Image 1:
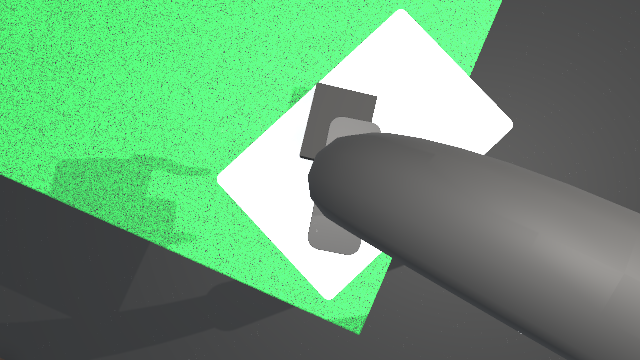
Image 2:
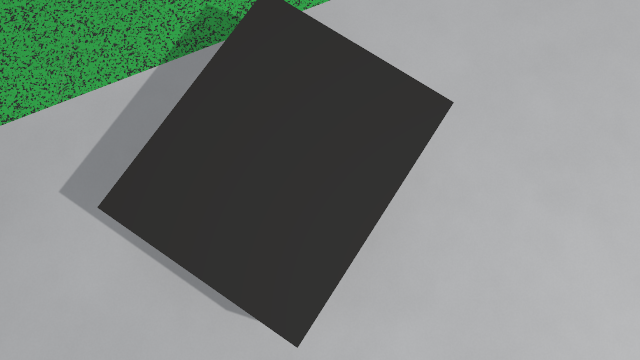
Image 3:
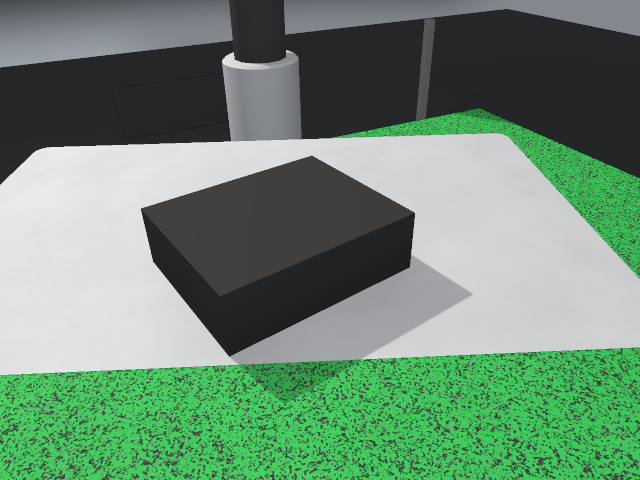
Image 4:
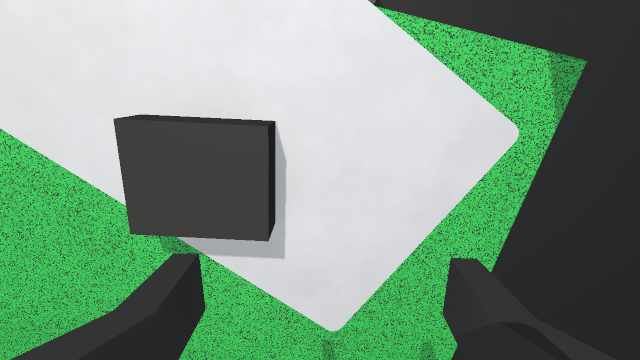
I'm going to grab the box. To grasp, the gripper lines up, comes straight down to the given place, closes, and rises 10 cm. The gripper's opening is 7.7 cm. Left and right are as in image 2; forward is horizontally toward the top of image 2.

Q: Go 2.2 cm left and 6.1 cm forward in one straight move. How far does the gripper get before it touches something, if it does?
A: All the way
